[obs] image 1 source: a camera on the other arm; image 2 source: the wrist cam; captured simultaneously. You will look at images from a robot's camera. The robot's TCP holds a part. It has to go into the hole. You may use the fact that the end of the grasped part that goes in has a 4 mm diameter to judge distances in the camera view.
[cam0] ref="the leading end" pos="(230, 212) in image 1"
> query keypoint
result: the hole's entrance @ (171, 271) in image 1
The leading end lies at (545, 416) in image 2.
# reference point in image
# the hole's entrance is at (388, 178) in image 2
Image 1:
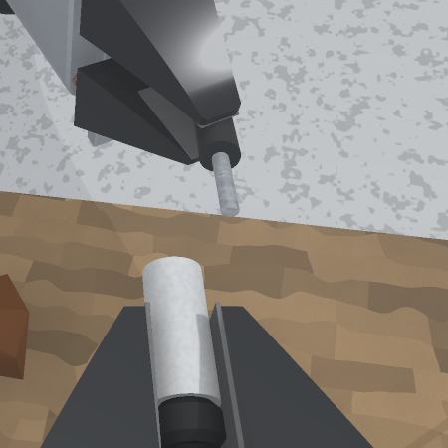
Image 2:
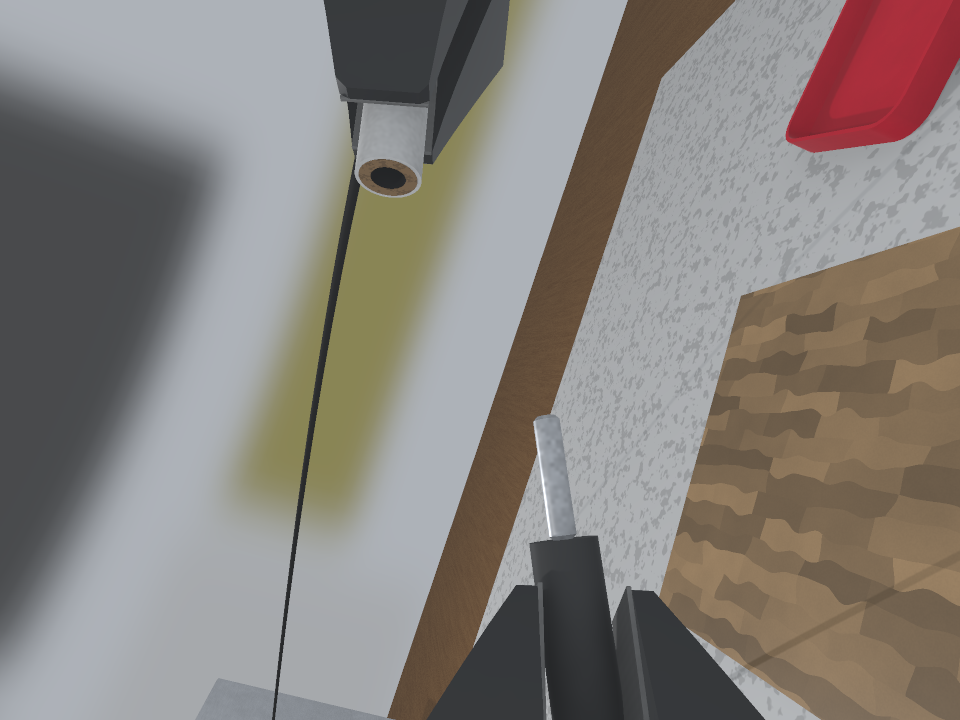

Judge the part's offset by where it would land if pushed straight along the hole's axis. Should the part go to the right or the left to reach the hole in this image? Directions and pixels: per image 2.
The left

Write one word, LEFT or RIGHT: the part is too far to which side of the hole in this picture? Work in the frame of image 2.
RIGHT

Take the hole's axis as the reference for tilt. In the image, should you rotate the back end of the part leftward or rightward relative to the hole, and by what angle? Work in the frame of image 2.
Leftward, 9°

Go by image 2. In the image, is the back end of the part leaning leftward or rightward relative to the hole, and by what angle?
Rightward, 9°

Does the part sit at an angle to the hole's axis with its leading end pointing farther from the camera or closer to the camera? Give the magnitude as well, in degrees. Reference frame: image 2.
3° closer

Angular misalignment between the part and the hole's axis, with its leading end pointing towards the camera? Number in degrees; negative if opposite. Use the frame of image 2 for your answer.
+3

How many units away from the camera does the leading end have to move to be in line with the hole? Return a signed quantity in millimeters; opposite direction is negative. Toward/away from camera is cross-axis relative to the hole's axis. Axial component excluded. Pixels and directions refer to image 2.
-18.0

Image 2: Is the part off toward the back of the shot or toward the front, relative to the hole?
Toward the back
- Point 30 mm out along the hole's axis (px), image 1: (155, 126)
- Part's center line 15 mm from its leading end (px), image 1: (221, 165)
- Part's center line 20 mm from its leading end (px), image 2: (565, 553)
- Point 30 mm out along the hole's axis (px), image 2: (364, 392)
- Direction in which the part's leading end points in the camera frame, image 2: [-0.12, -0.96, 0.24]
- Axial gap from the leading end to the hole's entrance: 27.2 mm
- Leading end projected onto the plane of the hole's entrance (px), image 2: (547, 255)
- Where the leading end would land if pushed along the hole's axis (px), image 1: (256, 338)

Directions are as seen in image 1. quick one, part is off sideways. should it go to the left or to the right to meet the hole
to the left

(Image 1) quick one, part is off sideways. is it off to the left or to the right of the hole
to the right
